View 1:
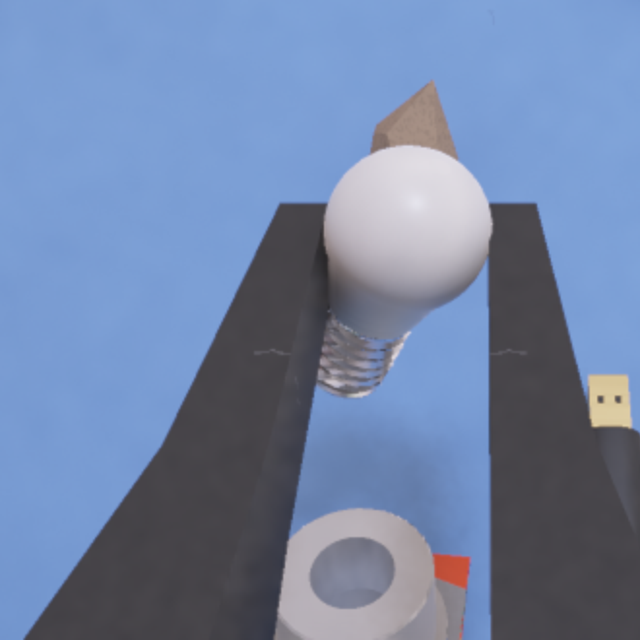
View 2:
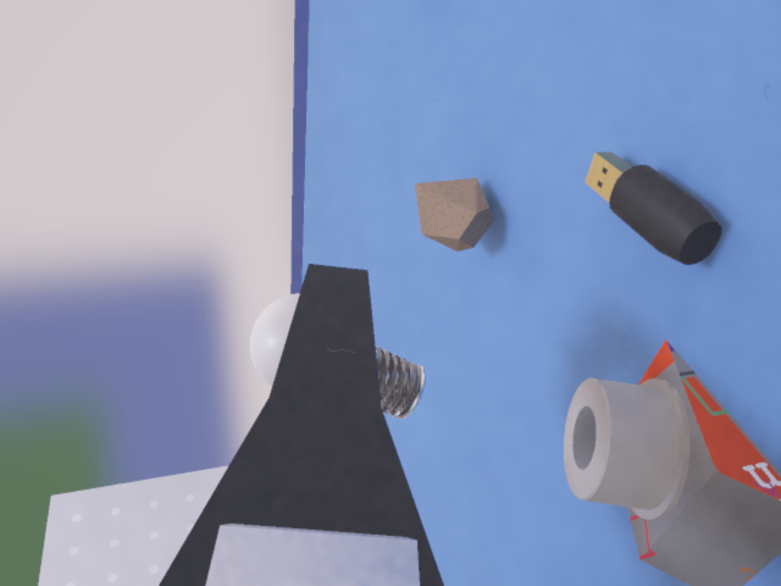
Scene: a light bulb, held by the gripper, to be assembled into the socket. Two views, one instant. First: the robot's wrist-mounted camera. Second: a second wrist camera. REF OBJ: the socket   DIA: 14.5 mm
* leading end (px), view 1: (341, 365)
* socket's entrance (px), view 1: (352, 571)
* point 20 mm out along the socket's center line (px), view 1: (344, 489)
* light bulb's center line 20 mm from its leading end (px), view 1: (386, 274)
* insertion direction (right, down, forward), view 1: [0.00, 0.86, 0.51]
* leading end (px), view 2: (411, 392)
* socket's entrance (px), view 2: (583, 437)
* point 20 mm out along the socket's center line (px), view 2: (498, 424)
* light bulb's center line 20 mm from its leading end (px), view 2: (337, 360)
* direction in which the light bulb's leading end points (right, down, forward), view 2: [0.86, 0.42, 0.30]
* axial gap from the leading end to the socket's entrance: 41 mm
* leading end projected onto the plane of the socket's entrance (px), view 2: (579, 418)
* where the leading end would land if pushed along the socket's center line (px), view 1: (358, 543)

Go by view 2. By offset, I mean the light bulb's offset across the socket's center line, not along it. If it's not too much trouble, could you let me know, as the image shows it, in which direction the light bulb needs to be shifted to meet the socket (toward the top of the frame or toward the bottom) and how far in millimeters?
Toward the bottom of the frame, 4 mm

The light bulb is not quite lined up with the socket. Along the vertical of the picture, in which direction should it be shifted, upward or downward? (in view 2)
Downward

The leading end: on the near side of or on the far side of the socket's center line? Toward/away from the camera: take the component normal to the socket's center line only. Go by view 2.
far side

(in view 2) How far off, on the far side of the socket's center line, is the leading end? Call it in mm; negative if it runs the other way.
4

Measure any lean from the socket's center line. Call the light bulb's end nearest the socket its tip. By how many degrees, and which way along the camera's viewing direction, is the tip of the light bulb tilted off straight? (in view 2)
20° away from the camera

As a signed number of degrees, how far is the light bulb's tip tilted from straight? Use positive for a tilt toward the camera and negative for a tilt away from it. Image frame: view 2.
-20°

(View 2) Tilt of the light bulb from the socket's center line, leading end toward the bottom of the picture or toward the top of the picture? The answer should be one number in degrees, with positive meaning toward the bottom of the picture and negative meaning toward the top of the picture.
14

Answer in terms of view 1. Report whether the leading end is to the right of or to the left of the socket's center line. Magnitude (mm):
1 mm right

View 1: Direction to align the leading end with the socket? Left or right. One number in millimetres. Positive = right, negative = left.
-1
